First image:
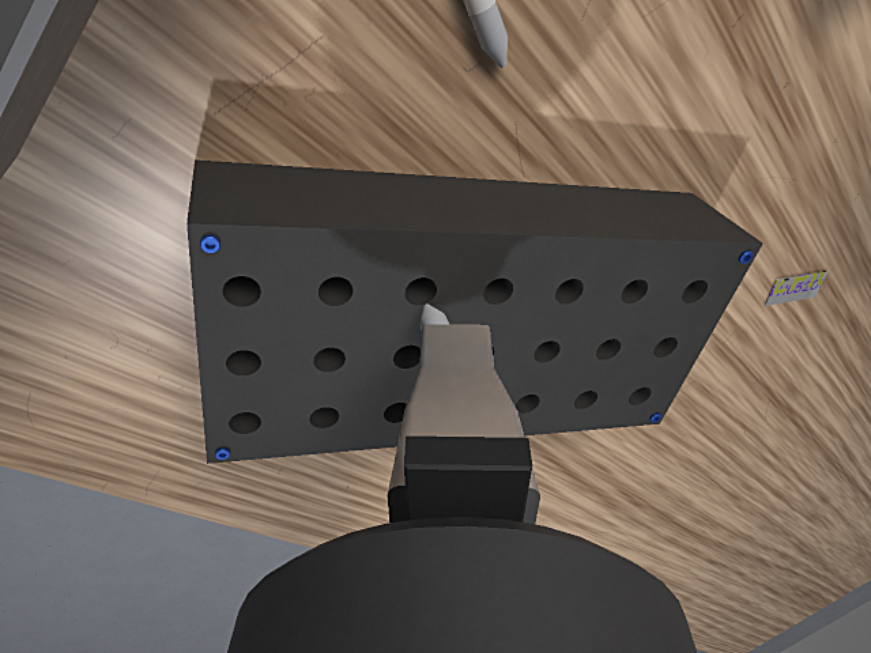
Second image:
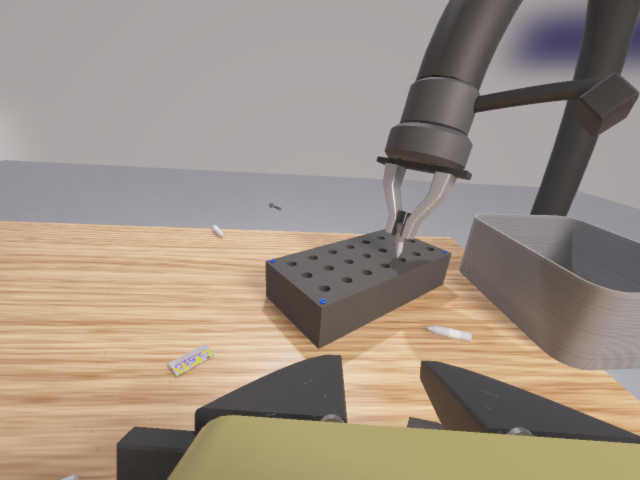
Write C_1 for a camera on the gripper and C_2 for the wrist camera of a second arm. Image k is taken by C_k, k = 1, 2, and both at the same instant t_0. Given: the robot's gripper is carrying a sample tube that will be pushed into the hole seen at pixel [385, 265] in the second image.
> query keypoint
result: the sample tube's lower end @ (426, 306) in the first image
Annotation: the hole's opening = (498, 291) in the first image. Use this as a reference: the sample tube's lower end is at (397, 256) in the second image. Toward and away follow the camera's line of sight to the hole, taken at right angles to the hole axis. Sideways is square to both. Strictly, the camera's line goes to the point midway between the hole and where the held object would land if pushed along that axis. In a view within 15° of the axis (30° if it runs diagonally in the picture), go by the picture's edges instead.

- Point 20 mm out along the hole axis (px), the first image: (520, 327)
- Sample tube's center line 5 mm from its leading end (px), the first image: (430, 316)
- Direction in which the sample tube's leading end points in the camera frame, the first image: [-0.27, -0.64, 0.72]
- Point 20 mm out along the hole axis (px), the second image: (388, 248)
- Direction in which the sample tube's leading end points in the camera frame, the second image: [-0.02, 0.92, 0.40]
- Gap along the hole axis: 1.9 mm
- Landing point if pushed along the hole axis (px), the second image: (396, 258)
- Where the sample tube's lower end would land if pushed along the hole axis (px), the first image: (425, 303)

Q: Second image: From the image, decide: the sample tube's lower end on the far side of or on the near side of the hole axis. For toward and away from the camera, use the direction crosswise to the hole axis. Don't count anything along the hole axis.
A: Far side

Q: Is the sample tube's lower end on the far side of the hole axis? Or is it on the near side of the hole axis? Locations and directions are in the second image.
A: Far side

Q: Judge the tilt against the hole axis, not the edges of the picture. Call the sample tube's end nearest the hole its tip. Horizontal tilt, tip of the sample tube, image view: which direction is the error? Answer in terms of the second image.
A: Right

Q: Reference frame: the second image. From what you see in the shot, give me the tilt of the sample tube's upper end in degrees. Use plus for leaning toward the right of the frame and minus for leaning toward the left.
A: -2°

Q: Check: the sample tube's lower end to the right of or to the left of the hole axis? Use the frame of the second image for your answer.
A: Right

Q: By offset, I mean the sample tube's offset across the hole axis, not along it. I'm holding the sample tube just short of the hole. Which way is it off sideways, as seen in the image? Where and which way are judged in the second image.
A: Right.
